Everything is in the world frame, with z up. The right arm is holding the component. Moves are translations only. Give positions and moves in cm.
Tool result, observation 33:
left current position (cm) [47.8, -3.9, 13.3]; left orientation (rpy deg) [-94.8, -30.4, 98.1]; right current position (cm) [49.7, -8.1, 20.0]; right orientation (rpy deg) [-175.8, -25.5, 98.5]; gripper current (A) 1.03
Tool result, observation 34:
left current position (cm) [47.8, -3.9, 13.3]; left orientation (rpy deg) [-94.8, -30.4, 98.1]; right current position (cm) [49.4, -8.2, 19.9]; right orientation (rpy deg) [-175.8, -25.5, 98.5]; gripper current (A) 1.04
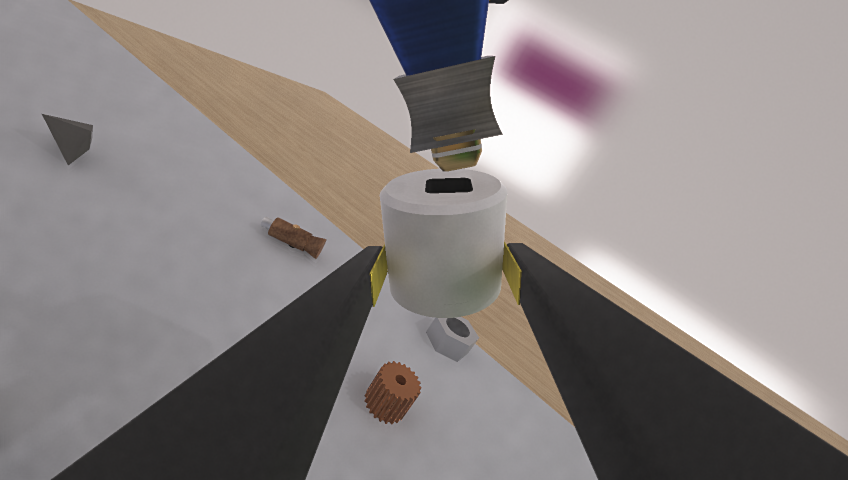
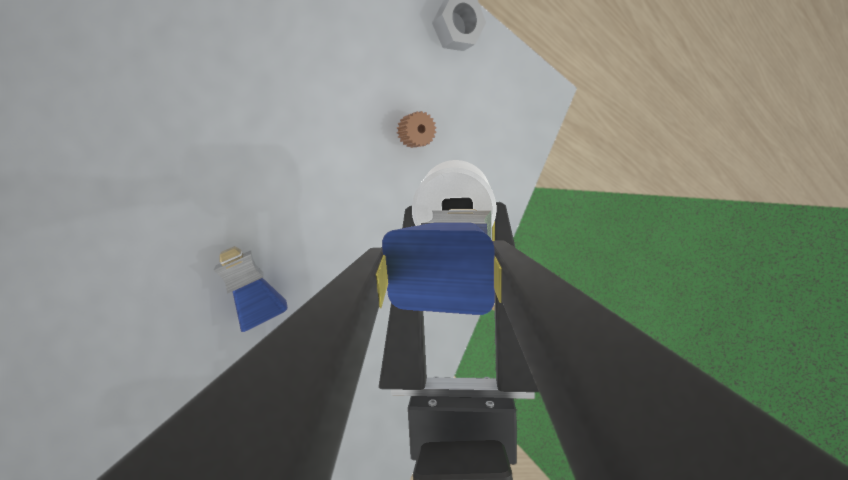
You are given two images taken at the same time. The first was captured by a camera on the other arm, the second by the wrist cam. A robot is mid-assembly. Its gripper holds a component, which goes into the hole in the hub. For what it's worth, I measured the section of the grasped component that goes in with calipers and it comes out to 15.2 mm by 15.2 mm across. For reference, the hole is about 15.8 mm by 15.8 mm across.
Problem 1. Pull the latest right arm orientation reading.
[-175.8, -25.5, 98.5]
